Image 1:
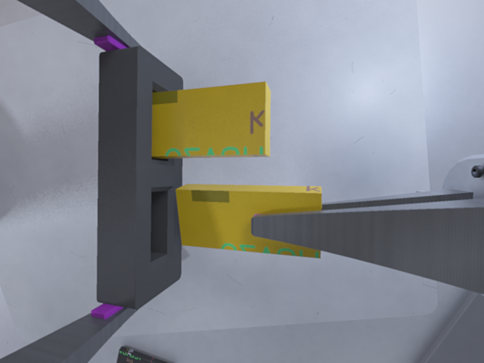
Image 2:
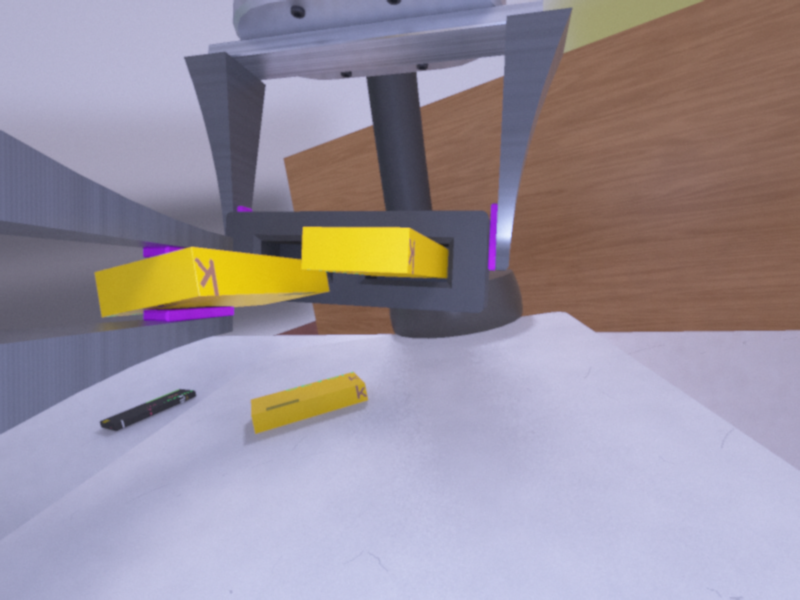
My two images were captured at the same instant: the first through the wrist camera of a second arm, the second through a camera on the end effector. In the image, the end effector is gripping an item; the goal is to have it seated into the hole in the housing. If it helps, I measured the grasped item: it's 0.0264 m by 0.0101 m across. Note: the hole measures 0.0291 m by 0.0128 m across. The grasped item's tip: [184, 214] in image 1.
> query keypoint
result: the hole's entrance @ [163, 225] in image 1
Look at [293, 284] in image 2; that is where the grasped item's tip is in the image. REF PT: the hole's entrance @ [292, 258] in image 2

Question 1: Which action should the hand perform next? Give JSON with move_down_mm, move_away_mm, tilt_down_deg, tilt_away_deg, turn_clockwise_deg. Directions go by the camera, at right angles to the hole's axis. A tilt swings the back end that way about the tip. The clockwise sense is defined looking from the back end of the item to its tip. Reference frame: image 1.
{"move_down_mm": 5.3, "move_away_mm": -8.5, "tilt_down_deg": 0, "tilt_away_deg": 0, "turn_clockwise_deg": 13}
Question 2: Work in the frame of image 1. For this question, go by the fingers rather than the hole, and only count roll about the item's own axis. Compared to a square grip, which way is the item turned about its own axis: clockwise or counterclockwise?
Counterclockwise
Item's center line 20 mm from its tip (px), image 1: [224, 216]
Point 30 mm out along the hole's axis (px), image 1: [228, 229]
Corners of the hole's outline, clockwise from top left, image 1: [154, 192], [171, 190], [170, 254], [153, 263]
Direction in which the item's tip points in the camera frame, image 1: [-0.96, -0.01, 0.27]
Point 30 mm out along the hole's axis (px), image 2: [239, 251]
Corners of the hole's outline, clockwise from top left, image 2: [258, 240], [329, 241], [327, 277], [257, 274]
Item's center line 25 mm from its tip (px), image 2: [249, 283]
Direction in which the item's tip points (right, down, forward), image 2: [0.27, -0.03, 0.96]
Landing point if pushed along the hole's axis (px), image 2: [300, 284]
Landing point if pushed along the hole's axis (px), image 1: [174, 213]
